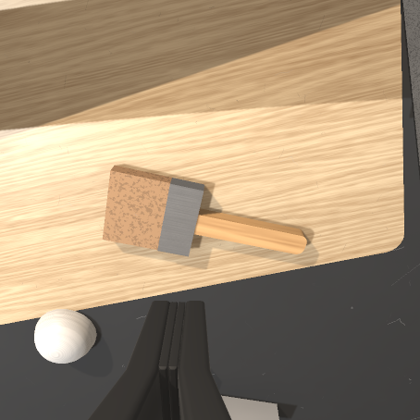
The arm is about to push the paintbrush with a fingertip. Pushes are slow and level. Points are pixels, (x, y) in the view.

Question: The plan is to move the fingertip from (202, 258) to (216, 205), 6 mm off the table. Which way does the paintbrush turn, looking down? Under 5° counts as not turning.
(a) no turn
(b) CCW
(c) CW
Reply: b
